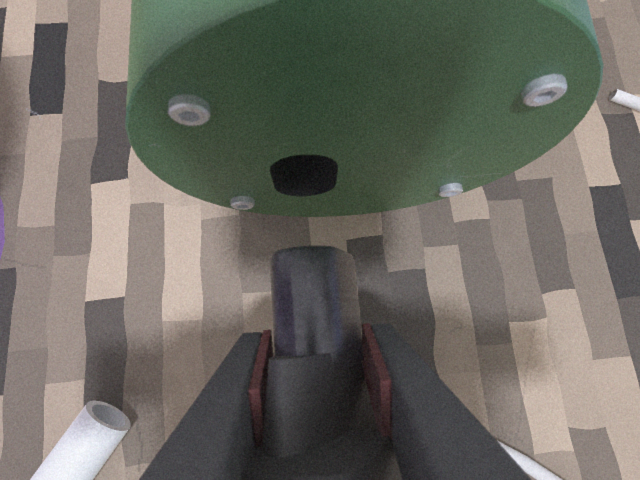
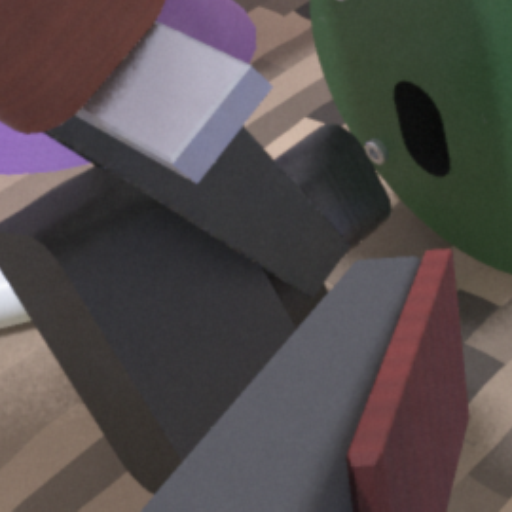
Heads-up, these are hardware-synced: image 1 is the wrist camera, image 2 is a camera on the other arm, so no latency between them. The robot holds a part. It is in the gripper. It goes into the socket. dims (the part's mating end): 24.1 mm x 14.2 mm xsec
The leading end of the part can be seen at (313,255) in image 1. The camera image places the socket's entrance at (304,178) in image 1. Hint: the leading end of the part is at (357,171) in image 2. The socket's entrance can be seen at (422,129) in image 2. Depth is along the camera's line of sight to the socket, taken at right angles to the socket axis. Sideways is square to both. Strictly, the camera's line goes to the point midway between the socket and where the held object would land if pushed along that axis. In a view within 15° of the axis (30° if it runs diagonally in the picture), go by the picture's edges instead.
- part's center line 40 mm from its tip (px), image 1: (330,461)
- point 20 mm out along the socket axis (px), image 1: (310,264)
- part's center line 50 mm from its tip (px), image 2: (146,333)
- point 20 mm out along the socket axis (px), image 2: (350,182)
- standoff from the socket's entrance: 18.5 mm
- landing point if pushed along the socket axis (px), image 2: (423,123)
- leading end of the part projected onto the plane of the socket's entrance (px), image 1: (308,174)
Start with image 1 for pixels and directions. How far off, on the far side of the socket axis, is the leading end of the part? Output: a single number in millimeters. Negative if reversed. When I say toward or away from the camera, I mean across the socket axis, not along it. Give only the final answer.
-2.1
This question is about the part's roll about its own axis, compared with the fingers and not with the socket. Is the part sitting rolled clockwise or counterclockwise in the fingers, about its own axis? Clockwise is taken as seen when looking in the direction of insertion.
counterclockwise
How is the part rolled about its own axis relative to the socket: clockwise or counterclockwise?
counterclockwise
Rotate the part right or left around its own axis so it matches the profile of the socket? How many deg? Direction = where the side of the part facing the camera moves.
right, 22°
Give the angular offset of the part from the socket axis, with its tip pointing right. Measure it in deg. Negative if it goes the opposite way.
-1
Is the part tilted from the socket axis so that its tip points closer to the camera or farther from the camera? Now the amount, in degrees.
closer, 1°
